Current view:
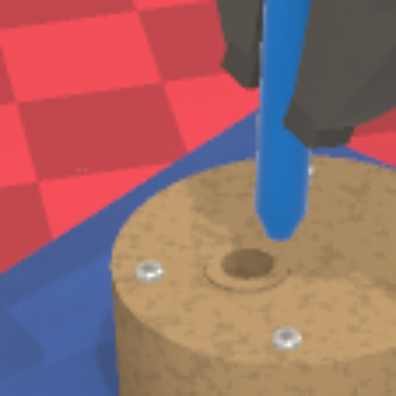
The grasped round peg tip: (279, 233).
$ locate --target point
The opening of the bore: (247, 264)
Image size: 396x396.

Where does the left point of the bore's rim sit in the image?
(220, 264)
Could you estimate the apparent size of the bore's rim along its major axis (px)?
54 px
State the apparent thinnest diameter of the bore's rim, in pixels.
31 px
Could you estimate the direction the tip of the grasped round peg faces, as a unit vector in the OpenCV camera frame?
[0.01, 0.79, 0.61]
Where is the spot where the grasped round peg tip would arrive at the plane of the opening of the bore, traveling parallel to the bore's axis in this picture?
(280, 293)
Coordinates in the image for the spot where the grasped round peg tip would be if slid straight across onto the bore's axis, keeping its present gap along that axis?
(245, 204)
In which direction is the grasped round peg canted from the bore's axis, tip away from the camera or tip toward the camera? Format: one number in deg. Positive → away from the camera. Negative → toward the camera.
-0.4
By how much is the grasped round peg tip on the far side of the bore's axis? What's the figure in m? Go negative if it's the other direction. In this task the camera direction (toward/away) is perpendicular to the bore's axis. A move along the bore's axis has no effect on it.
-0.0111
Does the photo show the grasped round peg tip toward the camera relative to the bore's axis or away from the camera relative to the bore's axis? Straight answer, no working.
Toward
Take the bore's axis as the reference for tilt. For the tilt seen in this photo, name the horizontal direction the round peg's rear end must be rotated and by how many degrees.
Left, 3.7°
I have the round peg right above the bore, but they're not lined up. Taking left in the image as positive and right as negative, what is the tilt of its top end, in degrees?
-3.7°
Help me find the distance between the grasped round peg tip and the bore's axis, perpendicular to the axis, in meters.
0.0130 m
